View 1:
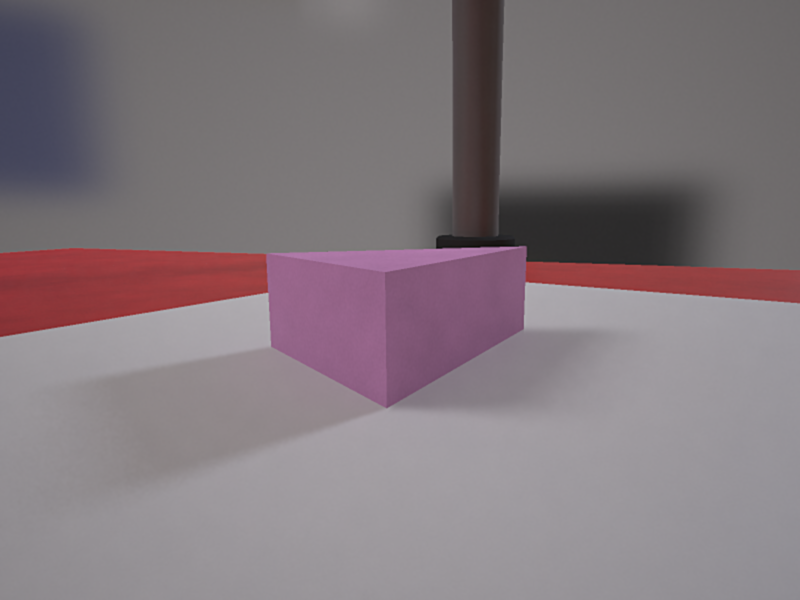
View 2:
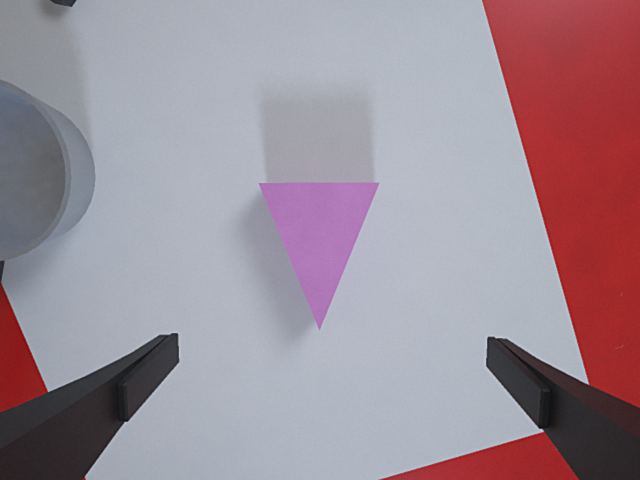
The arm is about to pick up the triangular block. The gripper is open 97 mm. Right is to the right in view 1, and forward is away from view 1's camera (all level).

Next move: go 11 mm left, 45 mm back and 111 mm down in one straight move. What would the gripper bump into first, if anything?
Nothing
